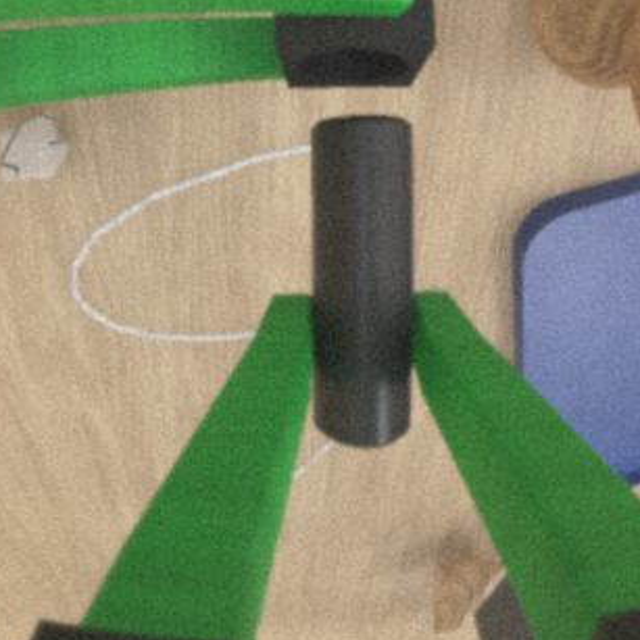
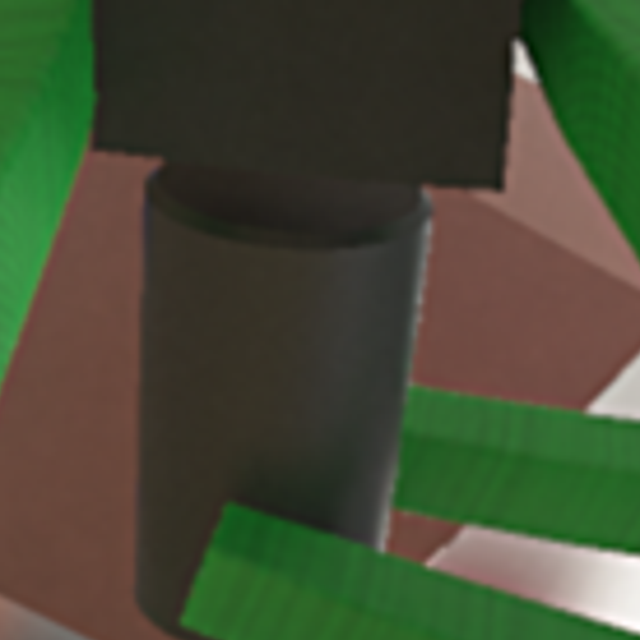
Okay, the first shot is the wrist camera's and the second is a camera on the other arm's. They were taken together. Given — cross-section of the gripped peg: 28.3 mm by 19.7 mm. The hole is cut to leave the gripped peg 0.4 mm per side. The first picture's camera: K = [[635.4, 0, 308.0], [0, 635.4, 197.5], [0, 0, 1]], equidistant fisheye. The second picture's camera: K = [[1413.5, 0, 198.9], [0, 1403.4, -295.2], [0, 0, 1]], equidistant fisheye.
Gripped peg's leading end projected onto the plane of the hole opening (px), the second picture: x=291, y=95
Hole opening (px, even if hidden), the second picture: x=319, y=105
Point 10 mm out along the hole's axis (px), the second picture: x=316, y=196
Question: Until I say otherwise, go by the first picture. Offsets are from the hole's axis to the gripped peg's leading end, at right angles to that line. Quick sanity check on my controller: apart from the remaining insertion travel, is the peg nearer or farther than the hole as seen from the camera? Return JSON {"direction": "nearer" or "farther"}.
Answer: {"direction": "farther"}
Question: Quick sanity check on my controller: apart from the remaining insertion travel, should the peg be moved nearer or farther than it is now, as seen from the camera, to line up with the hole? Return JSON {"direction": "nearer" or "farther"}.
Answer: {"direction": "nearer"}
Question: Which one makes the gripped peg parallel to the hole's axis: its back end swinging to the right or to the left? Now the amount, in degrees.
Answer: 0°
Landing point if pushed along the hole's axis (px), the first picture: x=359, y=72
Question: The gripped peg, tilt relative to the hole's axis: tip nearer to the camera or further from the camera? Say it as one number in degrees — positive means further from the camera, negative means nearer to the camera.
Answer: -2
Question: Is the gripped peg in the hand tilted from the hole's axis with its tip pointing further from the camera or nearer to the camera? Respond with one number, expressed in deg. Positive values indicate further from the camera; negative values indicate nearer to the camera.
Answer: -2
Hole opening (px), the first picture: x=352, y=69
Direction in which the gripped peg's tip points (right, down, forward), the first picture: [-0.01, -1.00, -0.01]
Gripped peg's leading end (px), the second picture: x=288, y=185
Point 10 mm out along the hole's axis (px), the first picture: x=353, y=120
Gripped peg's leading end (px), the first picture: x=360, y=122
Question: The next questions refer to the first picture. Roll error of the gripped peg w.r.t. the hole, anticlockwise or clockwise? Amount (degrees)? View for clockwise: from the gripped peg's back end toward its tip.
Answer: 5° clockwise
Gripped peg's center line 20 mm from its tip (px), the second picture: x=275, y=346
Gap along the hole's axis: 9.9 mm
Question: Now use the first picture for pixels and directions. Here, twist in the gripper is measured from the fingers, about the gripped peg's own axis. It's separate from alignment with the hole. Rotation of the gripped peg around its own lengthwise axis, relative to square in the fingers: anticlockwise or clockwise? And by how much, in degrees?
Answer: 5° clockwise
